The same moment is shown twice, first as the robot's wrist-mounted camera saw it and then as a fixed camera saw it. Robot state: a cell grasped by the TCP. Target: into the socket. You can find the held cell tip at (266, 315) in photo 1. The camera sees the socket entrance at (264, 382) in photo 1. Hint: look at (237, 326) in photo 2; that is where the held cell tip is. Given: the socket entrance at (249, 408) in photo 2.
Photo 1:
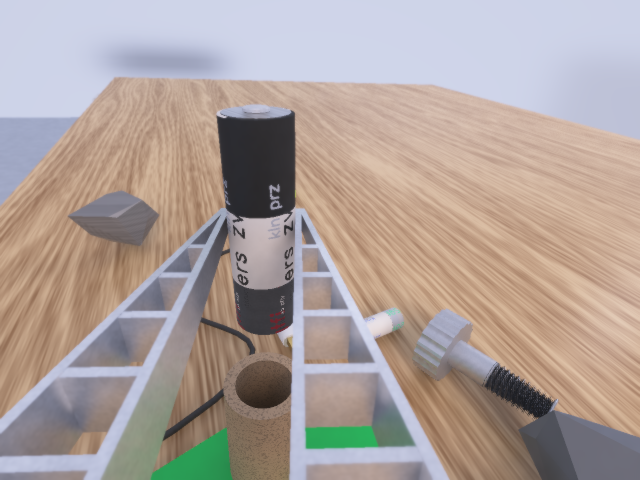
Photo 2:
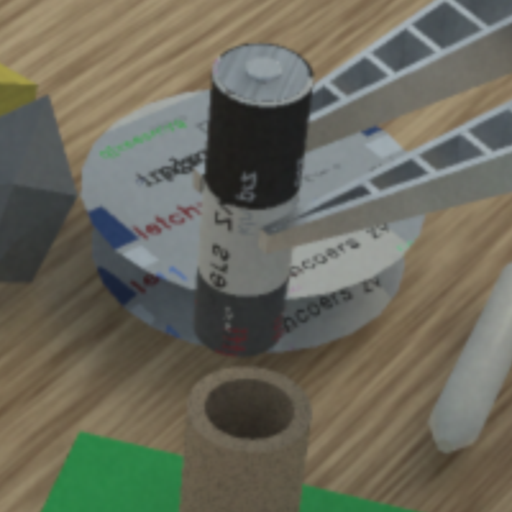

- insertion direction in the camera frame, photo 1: [-0.06, 0.87, 0.49]
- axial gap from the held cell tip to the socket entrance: 28 mm
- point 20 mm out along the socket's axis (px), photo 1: (264, 344)
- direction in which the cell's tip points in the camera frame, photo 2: [-0.04, 0.60, 0.80]

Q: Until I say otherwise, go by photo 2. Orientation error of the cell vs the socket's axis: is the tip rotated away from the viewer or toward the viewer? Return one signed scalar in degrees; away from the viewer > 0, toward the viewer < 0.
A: 3

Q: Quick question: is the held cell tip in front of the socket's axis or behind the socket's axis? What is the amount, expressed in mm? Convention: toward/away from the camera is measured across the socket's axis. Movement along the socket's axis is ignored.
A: 4 mm in front

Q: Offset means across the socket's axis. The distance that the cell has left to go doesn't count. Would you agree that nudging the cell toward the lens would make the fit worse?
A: Yes
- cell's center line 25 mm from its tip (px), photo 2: (245, 243)
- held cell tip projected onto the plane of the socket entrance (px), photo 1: (266, 370)
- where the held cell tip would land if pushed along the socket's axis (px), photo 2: (229, 417)
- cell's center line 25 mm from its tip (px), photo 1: (263, 255)

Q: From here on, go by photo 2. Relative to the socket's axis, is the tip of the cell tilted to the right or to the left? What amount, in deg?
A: 0°

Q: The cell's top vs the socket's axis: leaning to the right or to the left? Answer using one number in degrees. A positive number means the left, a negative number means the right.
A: 0
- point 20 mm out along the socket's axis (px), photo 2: (255, 345)

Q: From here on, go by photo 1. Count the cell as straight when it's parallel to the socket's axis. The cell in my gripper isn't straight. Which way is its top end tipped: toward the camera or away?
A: Away from the camera.

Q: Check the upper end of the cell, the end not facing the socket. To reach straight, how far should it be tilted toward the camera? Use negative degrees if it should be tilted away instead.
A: 2°
